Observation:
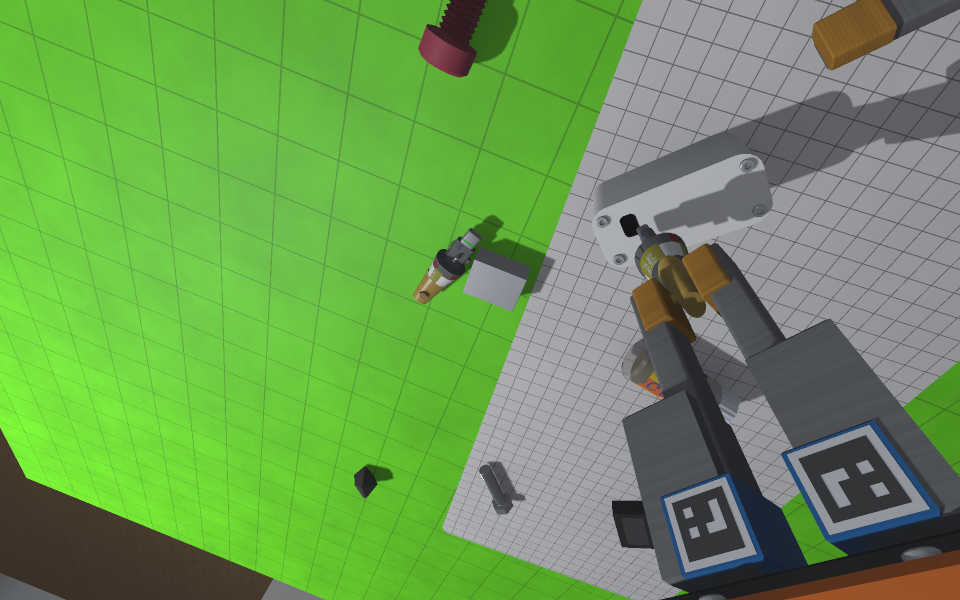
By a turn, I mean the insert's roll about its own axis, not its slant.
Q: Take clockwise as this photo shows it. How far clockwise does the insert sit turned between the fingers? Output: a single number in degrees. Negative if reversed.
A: +16

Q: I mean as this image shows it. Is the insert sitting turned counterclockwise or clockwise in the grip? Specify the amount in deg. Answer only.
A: Clockwise, 16 deg
